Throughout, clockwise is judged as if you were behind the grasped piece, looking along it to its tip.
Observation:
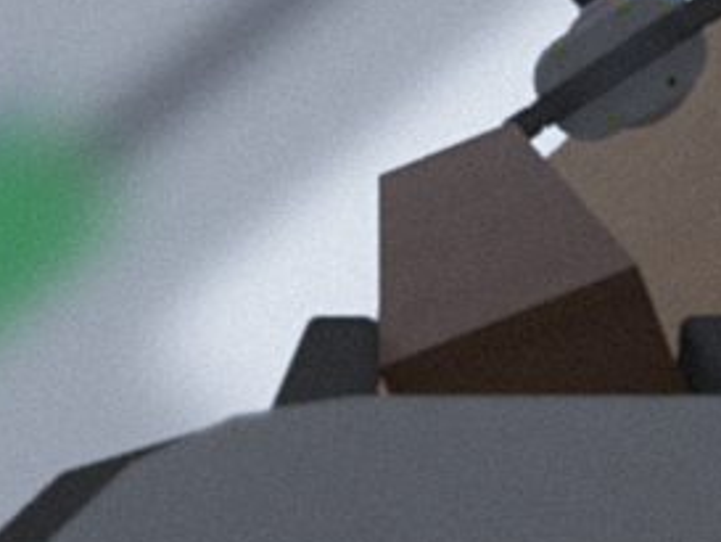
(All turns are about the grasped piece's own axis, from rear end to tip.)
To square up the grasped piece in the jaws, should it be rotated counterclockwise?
no

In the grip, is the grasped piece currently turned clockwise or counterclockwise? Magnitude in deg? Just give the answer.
22° counterclockwise
